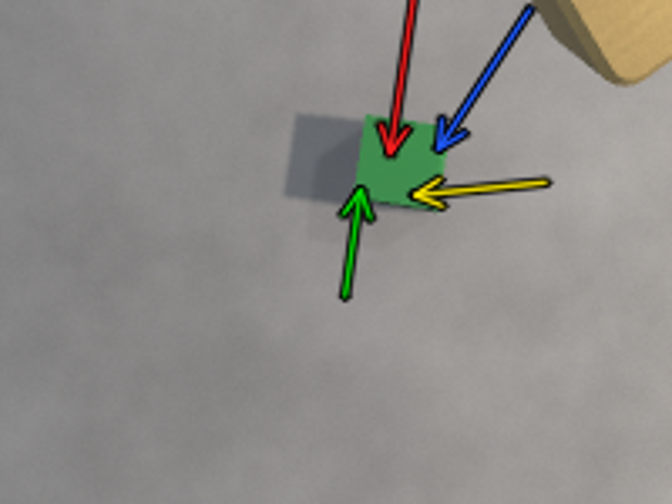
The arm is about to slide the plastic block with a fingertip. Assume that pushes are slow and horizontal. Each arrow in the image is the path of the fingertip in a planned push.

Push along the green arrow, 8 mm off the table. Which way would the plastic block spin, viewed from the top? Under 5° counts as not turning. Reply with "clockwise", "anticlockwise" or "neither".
clockwise
